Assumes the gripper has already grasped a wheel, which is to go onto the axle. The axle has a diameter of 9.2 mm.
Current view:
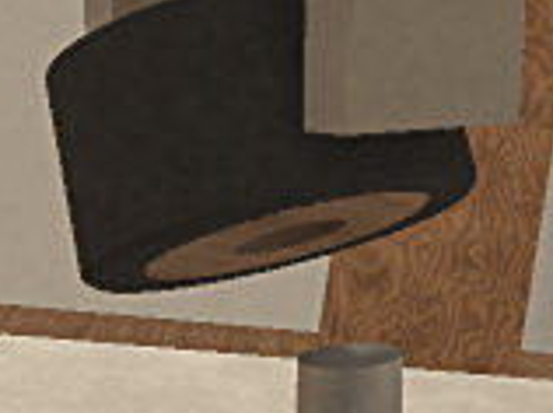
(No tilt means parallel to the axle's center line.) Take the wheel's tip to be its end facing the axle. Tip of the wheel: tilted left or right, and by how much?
Right by 13°
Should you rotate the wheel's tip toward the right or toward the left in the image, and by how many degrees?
Toward the left, 13°
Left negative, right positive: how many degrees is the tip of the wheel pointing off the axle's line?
13°
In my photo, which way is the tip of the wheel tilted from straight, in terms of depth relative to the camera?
Toward the camera
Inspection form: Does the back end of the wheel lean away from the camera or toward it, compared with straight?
The back end leans 19° away from the camera.
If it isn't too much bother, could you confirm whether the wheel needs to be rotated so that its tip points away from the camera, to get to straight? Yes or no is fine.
Yes
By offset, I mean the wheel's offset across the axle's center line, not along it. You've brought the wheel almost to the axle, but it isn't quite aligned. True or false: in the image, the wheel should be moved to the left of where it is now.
False
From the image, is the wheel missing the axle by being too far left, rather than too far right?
Yes
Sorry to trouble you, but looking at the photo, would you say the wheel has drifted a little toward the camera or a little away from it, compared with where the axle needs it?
away
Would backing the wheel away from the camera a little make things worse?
Yes
